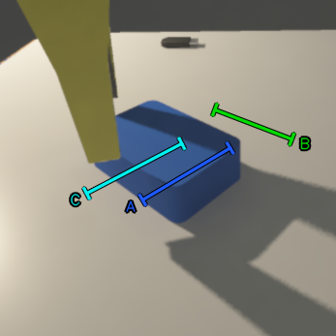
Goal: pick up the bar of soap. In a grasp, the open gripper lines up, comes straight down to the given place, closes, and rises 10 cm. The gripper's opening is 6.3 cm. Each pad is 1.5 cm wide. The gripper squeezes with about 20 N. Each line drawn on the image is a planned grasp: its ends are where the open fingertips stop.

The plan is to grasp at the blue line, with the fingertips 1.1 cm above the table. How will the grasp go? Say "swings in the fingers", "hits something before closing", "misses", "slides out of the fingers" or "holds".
holds
